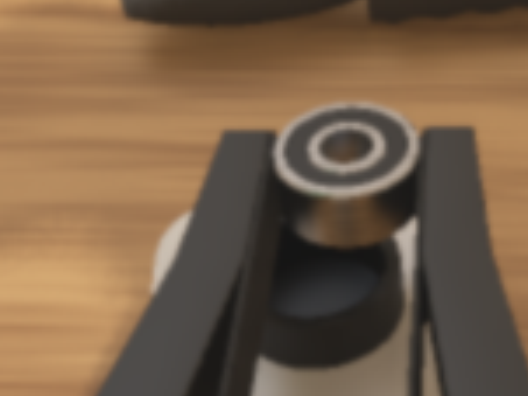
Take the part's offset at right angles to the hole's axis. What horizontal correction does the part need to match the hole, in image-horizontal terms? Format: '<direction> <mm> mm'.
left 5.5 mm
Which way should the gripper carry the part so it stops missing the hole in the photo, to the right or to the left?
It should carry it to the left.
